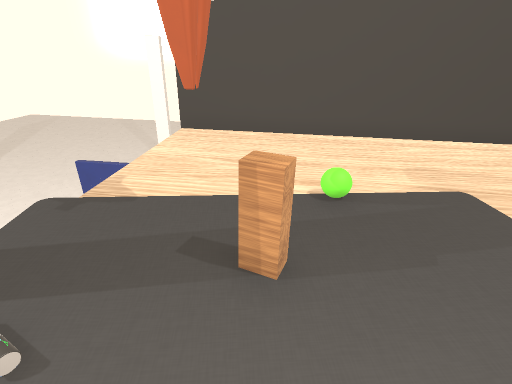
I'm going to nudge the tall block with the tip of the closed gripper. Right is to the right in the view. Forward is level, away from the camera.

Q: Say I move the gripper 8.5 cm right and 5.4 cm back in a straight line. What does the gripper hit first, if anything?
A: Nothing
